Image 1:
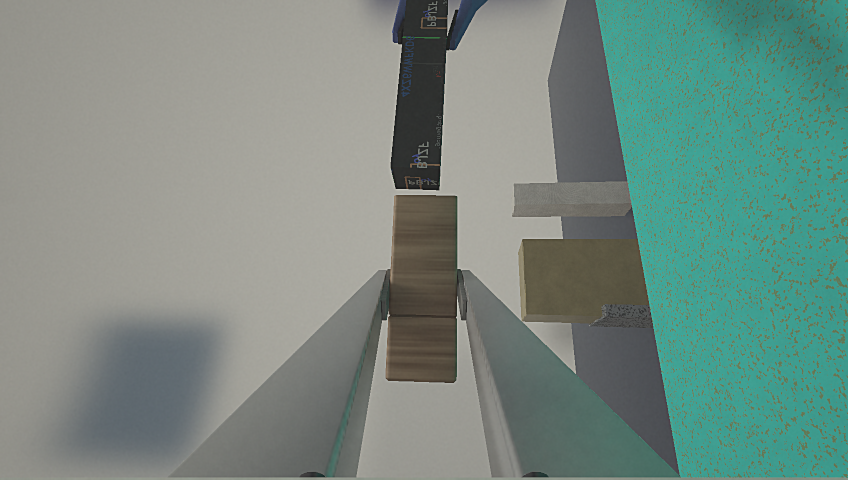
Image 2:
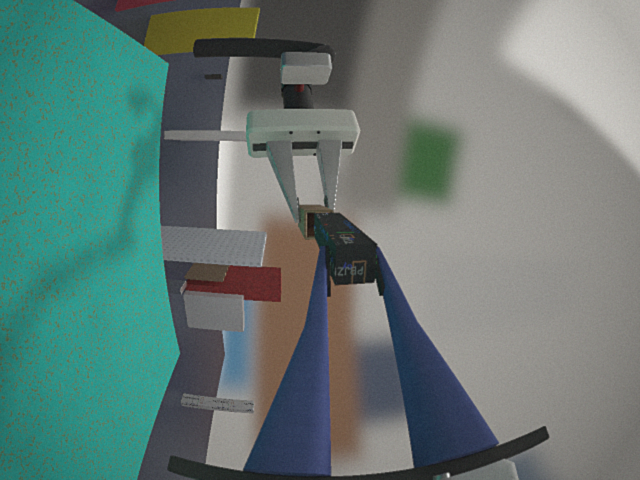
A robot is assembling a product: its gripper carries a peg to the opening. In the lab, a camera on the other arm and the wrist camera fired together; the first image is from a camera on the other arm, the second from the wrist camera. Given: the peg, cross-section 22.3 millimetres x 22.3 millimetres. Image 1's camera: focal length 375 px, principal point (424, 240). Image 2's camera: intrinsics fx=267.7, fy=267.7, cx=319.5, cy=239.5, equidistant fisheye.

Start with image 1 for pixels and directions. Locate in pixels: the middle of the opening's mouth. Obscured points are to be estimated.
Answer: (426, 205)
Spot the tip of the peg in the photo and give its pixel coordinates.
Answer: (416, 179)
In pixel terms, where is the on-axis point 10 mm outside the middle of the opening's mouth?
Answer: (427, 186)
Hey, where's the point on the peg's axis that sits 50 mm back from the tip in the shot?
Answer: (422, 92)
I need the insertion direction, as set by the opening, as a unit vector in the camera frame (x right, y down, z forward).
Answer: [-0.03, 0.97, -0.25]
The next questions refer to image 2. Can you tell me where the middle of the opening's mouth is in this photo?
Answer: (318, 224)
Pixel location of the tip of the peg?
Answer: (326, 224)
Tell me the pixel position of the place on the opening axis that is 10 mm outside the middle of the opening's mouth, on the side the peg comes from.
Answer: (320, 226)
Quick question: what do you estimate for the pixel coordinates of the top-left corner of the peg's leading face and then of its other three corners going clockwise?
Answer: (314, 212), (339, 212), (338, 236), (314, 237)
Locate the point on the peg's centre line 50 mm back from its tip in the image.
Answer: (337, 239)
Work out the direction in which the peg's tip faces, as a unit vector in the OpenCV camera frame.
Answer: [-0.13, -0.26, 0.96]
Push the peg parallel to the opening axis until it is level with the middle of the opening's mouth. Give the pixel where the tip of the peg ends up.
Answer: (324, 222)
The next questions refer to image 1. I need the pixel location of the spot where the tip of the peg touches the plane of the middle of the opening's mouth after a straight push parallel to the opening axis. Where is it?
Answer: (415, 204)
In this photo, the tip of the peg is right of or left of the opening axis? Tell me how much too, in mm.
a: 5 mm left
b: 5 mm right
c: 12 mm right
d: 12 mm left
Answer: a
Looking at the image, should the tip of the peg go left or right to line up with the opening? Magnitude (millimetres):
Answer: Right, 5 mm
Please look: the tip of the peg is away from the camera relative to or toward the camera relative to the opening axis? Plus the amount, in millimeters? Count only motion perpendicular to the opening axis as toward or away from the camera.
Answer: Toward, 1 mm
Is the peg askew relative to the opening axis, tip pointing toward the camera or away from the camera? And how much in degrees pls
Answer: Toward, 4°
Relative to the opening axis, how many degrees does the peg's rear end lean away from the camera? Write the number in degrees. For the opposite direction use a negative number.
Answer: 4
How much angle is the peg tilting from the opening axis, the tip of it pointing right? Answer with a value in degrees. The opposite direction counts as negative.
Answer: -2
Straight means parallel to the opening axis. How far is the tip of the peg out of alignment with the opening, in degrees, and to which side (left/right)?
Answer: 2 degrees, left
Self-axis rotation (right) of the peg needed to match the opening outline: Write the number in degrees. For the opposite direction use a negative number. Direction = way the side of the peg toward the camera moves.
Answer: 0
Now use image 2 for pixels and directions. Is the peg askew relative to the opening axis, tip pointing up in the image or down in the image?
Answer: Up
